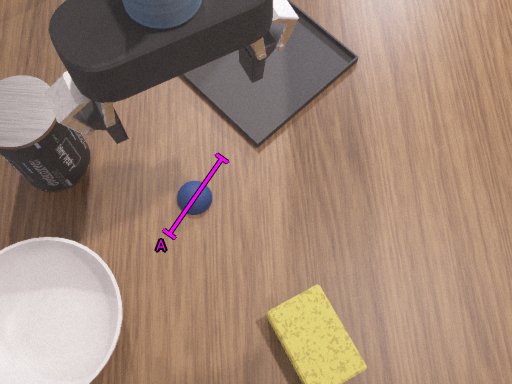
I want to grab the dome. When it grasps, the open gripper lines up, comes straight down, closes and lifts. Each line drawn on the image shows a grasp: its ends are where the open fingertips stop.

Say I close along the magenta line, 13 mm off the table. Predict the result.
It slips out of the fingers as they lift.
